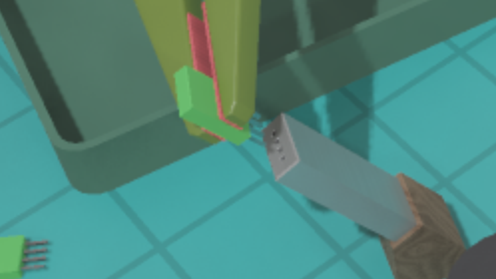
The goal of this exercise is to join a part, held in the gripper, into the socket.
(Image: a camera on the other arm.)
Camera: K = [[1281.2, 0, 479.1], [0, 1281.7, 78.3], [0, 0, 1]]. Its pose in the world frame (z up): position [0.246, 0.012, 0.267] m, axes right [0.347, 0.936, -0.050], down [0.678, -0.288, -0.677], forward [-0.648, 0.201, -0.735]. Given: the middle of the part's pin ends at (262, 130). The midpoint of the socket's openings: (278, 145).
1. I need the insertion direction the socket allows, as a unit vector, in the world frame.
[0.00, 0.55, -0.83]
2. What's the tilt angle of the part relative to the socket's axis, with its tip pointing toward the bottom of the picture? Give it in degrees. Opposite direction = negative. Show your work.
Tip at (262, 130)
20 mm back along its center line: (192, 95)
If it were straight, that would be at (194, 93)
The difference has a component of 2.3 px toward the bottom of the picture
At about 4.99 px/mm, that's 2.3 / 4.99 = 0.5 mm
Its rear end leans asin(0.5 / 20) = 1° that way, so its tip points toward the top of the picture
So: -1
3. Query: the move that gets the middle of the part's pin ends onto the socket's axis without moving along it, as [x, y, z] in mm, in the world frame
[1.6, -0.3, -0.2]
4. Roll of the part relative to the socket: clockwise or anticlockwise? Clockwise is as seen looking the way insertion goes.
Clockwise
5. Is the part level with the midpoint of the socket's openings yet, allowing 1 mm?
No
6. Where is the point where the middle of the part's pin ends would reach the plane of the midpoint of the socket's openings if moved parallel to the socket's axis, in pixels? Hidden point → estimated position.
(277, 139)
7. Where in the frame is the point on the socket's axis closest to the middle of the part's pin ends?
(262, 137)
